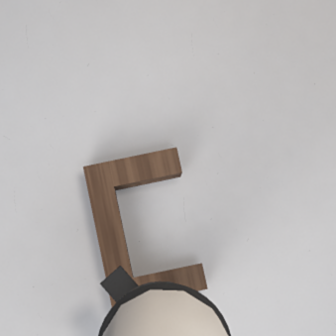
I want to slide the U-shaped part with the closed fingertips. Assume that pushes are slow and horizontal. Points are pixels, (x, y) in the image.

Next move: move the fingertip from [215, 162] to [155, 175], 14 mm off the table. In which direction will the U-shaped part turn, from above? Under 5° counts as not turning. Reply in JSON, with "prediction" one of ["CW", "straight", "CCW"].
{"prediction": "CCW"}

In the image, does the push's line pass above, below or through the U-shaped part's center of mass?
Above it

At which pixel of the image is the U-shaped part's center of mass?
[133, 230]

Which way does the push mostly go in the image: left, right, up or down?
left
